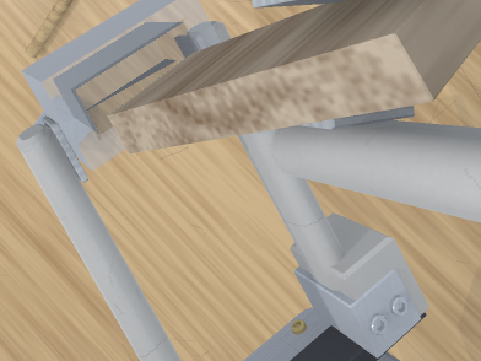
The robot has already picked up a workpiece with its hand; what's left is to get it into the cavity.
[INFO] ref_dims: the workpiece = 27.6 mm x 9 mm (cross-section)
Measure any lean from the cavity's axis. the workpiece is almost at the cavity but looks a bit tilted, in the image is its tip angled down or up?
its tip is angled down.
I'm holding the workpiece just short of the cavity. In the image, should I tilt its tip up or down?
Up
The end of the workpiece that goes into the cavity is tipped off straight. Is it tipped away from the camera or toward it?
toward
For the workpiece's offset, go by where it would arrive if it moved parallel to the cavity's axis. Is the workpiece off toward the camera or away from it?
away
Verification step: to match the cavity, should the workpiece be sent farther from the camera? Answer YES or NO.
NO
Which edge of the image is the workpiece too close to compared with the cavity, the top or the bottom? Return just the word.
bottom
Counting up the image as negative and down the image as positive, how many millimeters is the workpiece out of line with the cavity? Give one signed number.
+3.8 mm
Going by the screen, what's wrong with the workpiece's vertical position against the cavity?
It's low
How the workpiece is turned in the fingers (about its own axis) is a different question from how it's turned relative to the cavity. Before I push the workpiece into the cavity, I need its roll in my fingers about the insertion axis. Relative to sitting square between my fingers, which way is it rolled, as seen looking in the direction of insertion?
Counterclockwise
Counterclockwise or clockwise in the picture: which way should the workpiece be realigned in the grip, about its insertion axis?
clockwise
